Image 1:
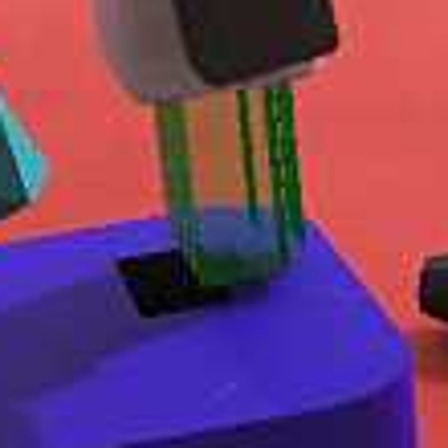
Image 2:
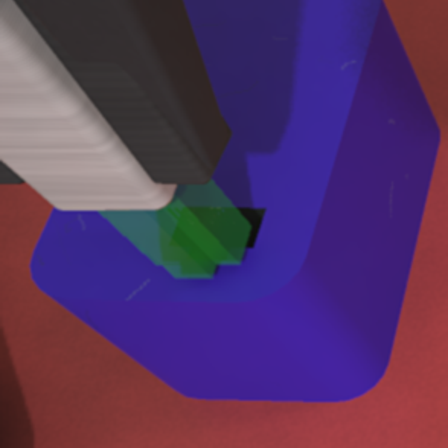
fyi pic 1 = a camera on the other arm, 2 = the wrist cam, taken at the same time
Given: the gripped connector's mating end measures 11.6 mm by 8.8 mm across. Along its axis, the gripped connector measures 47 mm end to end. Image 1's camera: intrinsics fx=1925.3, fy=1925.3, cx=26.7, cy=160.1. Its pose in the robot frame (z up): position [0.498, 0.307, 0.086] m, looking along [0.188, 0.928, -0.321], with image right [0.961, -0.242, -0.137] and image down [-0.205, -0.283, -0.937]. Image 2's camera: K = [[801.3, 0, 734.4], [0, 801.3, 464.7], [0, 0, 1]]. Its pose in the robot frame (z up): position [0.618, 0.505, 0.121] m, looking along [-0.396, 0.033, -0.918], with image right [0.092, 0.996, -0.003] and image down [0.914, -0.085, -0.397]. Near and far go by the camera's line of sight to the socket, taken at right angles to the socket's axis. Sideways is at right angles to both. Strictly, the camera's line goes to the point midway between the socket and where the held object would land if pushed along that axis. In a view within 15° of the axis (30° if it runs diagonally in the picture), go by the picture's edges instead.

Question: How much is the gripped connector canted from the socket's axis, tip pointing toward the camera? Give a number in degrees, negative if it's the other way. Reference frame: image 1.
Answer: 0

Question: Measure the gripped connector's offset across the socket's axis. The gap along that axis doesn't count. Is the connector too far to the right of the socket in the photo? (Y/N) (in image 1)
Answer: Y

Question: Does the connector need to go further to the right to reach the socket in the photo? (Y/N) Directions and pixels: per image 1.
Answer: N

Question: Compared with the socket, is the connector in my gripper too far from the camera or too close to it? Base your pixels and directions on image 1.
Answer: It's too far from the camera.

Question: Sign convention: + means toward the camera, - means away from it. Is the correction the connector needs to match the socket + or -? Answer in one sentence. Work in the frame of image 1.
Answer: The correction is +.

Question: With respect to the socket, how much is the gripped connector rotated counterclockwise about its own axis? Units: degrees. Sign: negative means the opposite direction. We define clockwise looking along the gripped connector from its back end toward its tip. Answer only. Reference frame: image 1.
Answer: 2

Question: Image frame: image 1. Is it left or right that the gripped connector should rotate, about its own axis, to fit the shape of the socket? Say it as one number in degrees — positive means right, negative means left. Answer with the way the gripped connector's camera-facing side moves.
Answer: -2
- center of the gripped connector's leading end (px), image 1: (227, 254)
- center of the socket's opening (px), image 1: (173, 279)
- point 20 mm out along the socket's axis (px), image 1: (142, 27)
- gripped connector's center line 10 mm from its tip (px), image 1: (214, 131)
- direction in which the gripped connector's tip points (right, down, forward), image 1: [0.13, 0.94, 0.33]
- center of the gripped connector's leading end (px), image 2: (205, 246)
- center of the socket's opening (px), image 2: (218, 226)
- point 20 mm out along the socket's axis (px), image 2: (119, 115)
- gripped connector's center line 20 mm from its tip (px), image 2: (99, 135)
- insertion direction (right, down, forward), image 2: [0.00, 0.40, 0.92]
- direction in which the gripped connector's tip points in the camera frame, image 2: [0.01, 0.39, 0.92]
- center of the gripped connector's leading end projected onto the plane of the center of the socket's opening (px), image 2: (210, 251)
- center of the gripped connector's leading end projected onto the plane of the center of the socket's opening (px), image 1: (229, 268)
